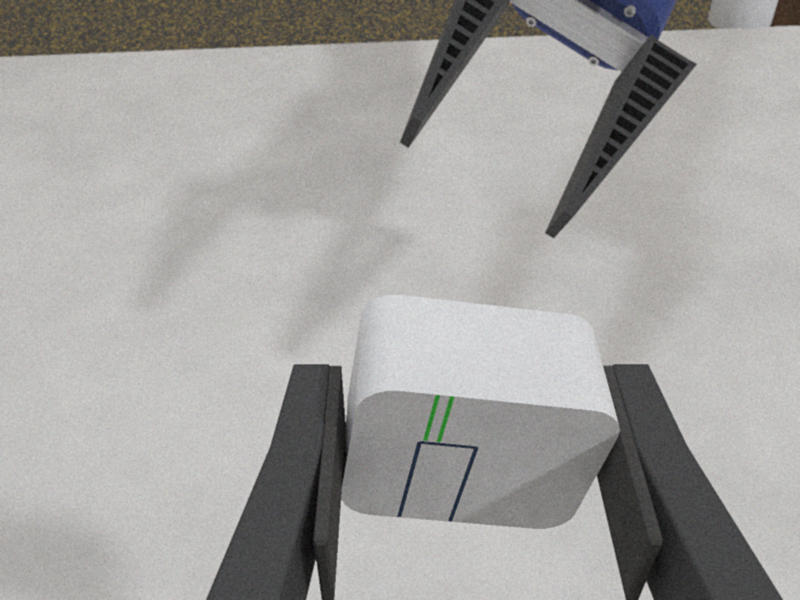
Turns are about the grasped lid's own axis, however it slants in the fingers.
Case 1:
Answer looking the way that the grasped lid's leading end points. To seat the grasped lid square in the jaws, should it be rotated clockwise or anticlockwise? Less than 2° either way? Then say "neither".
Anticlockwise

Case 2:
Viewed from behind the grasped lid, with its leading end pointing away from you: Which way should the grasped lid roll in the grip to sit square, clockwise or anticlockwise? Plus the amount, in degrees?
Anticlockwise, 9°

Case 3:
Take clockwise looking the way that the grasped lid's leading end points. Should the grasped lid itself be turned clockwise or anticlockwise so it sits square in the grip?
Anticlockwise
